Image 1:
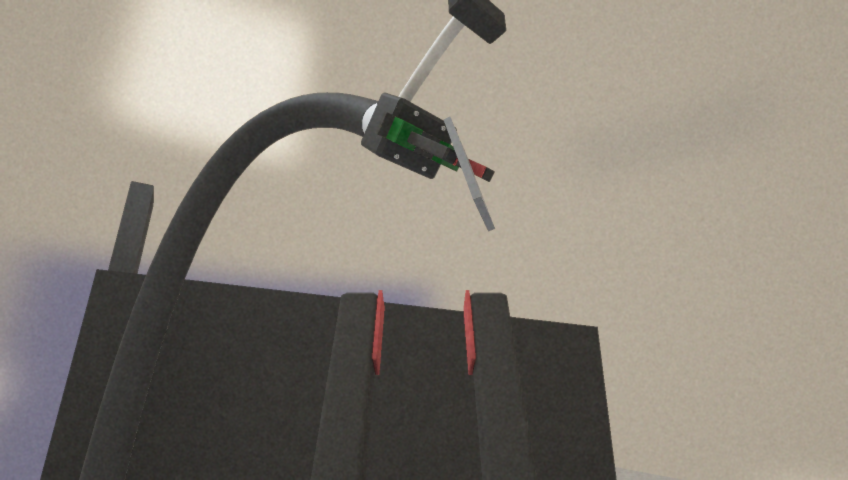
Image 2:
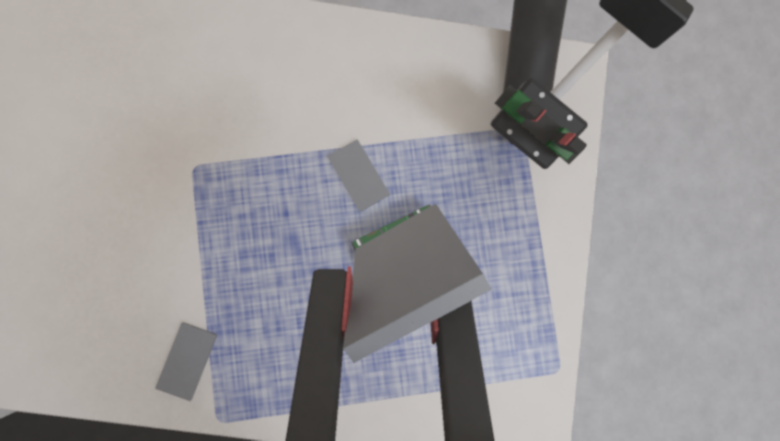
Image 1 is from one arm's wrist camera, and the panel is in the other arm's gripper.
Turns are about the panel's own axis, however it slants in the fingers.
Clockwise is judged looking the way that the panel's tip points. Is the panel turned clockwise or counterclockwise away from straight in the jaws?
counterclockwise

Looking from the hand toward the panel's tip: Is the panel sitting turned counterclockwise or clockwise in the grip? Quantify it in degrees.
counterclockwise, 30°

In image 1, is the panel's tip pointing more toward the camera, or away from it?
toward
